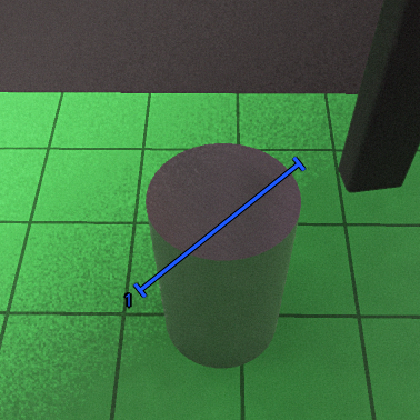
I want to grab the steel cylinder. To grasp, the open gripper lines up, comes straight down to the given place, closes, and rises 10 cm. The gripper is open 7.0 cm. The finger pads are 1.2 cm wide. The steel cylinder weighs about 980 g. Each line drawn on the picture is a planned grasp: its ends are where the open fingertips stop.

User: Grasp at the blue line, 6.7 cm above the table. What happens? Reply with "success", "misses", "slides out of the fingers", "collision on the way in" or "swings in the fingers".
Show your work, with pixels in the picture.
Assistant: Open fingertips: (140, 290) and (299, 163)
Way in: clear.
The fingers overlap it by 0.7 cm from their tips.
Width at the pads: 4.6 cm
Once gripped, the pads press on it head-on.
Weight: about 980 g
Center of mass: (222, 267), 0.3 cm horizontally from the middle of where it's gripped
The pads can hold that.
Answer: success
